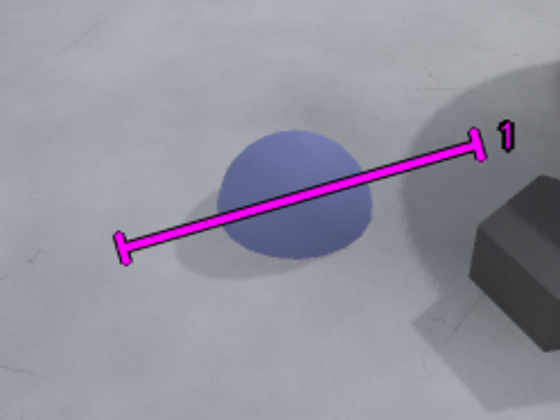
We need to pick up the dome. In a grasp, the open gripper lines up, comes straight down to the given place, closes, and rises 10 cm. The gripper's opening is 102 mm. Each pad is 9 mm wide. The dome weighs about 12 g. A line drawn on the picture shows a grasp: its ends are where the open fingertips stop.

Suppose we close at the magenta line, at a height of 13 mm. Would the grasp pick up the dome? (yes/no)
no
